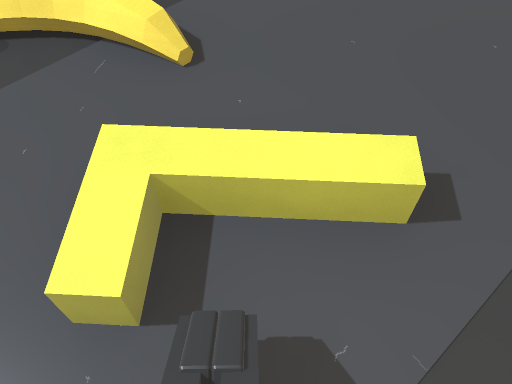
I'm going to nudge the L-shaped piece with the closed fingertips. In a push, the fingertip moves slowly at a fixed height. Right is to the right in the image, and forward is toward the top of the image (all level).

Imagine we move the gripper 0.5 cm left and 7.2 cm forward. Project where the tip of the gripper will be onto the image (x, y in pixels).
[216, 155]

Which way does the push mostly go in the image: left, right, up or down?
up

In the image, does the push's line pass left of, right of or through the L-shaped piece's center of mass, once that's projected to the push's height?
Through it

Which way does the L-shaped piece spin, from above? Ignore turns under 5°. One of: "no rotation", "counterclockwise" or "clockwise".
no rotation
